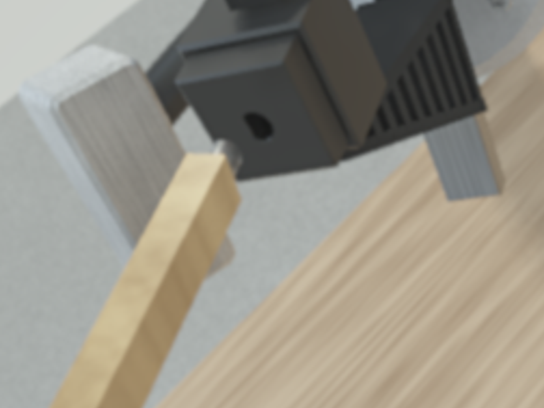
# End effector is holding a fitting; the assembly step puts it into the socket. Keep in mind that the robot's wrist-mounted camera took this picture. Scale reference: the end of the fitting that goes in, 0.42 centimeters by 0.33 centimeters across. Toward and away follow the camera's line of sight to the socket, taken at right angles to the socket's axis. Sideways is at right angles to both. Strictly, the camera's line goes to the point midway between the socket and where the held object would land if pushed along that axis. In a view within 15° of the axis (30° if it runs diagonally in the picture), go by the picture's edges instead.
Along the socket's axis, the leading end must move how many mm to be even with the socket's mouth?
8.9 mm
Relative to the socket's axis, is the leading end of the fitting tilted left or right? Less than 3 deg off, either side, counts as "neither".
neither
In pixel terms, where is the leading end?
(227, 152)
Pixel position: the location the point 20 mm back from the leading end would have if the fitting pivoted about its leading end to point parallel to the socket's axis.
(177, 250)
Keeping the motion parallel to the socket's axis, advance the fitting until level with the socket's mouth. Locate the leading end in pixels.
(247, 113)
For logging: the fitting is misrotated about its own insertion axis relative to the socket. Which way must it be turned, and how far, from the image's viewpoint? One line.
counterclockwise 12 degrees
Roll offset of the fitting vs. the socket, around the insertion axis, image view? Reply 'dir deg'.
cw 12
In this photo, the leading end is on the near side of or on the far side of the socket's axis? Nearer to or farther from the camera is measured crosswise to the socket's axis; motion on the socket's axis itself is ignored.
Near side
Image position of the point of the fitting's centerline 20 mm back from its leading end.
(178, 249)
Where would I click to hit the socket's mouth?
(257, 126)
